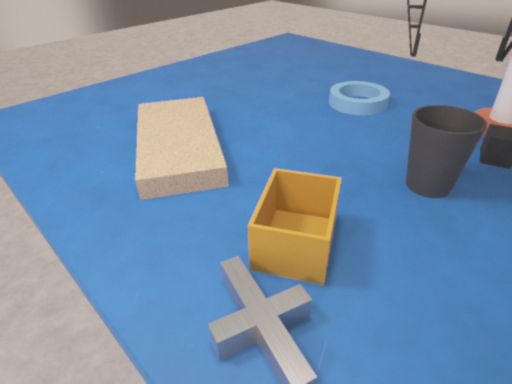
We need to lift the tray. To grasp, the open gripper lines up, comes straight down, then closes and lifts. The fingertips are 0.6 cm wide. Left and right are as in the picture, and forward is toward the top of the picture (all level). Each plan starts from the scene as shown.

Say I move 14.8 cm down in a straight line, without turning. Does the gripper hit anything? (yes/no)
no

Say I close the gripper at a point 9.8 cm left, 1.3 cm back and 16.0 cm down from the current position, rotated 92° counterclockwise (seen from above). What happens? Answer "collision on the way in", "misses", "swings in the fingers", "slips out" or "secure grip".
collision on the way in

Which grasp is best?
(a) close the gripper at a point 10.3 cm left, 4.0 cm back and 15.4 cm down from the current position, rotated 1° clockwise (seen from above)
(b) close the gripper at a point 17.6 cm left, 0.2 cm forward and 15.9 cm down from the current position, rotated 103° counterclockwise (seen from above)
(a)
